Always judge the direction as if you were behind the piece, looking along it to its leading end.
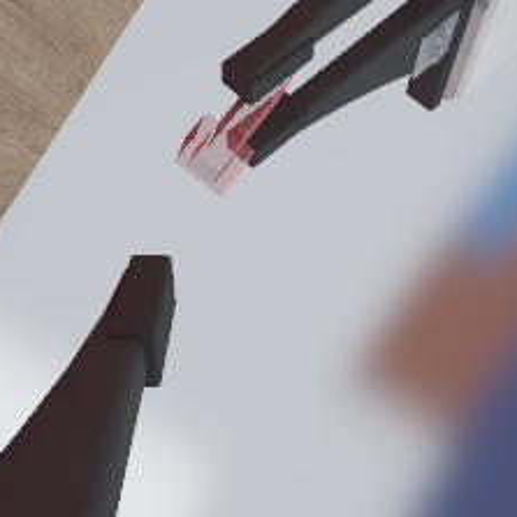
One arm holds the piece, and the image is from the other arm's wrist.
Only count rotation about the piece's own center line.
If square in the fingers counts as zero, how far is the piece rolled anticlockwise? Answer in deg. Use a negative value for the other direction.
20
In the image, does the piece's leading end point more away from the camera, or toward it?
Toward
